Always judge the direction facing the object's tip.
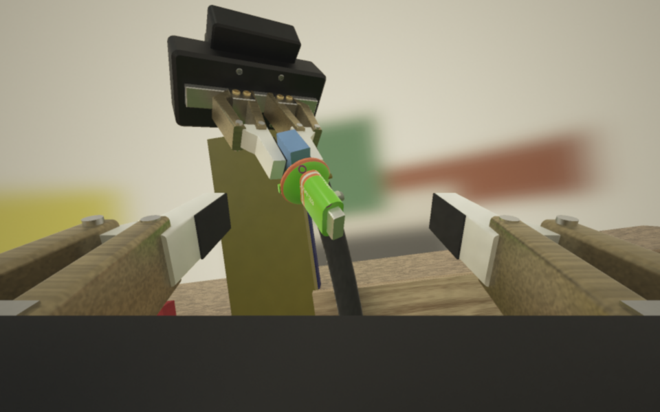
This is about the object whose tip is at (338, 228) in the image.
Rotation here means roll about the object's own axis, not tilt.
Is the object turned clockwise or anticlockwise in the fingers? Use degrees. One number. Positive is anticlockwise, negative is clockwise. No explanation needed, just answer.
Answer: +16

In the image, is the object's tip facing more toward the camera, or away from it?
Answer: toward

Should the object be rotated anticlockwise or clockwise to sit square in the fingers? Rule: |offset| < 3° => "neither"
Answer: clockwise
